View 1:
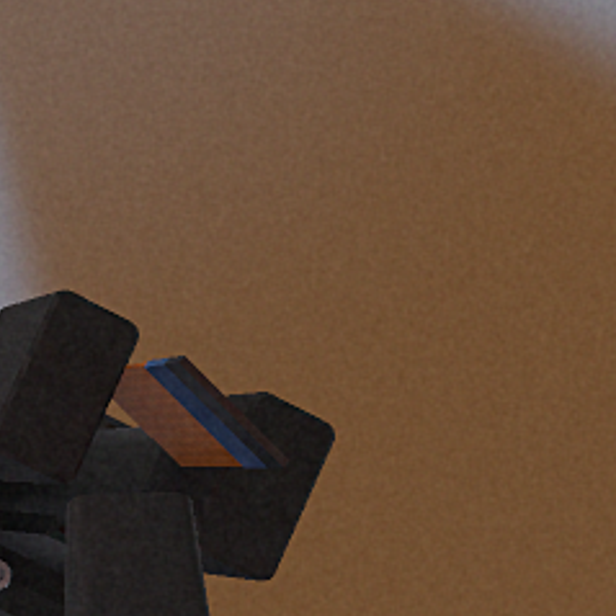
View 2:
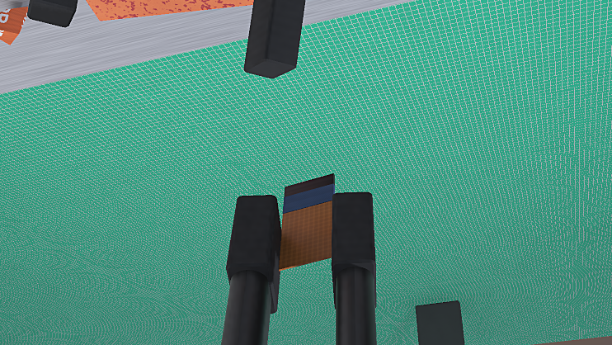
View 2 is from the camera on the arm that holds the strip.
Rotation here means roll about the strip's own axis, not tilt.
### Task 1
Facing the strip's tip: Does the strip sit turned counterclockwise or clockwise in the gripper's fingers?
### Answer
clockwise

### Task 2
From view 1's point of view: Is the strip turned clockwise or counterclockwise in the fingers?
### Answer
clockwise

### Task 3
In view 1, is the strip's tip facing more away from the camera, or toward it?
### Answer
toward

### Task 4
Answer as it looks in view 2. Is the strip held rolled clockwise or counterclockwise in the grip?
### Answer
counterclockwise
